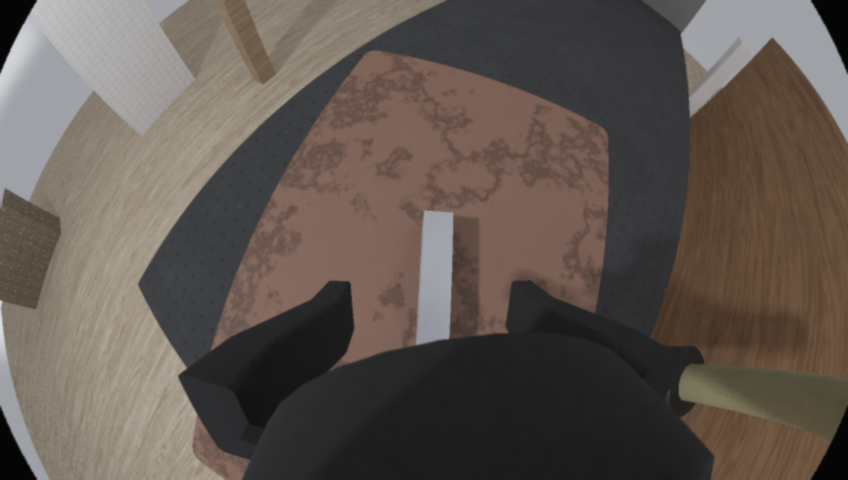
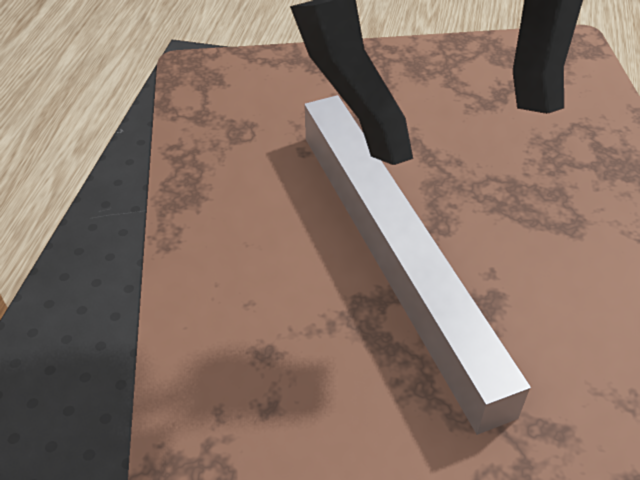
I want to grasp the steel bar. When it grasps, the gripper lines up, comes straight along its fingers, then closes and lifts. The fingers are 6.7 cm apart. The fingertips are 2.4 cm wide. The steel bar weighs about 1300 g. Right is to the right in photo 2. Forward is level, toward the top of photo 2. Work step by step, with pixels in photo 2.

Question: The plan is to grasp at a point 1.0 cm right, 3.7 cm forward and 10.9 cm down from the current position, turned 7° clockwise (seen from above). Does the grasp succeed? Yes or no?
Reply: Open fingertips: (397, 247) and (503, 220)
Their height above the table: 1.3 cm
Way in: a finger hits the steel bar at (370, 201).
Answer: No
